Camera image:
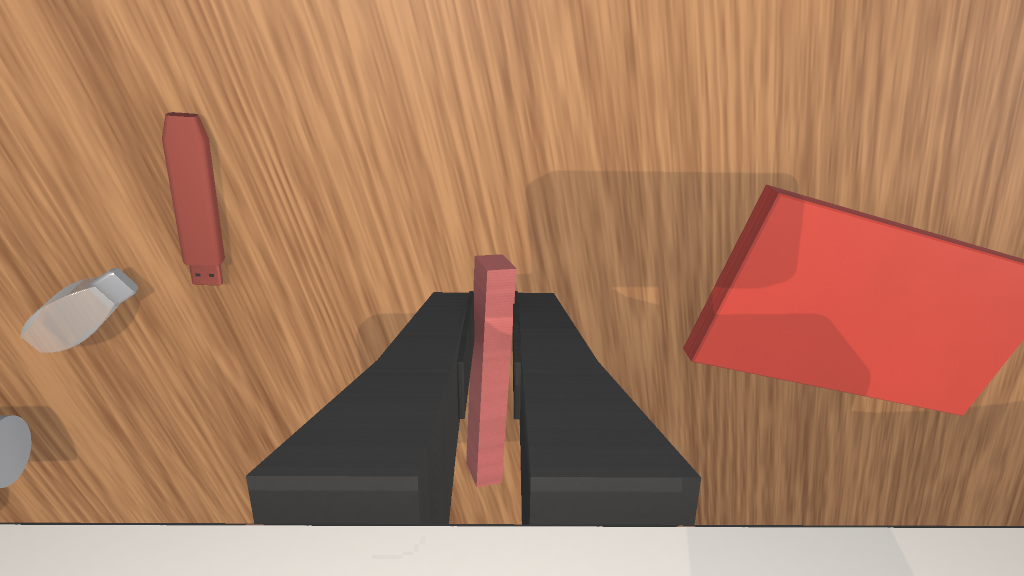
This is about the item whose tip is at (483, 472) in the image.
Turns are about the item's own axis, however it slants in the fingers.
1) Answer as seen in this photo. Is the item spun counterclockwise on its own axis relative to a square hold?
yes
